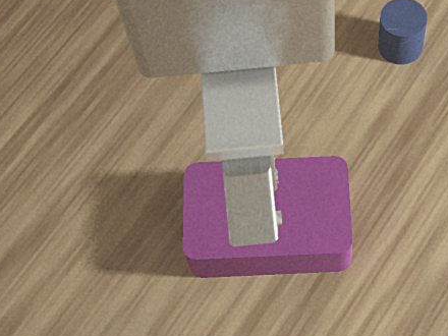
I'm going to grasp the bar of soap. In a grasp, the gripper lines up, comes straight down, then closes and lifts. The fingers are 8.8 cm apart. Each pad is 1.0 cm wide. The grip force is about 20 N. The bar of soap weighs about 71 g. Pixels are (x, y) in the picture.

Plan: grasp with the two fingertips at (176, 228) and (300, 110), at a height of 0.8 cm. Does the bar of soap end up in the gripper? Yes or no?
No
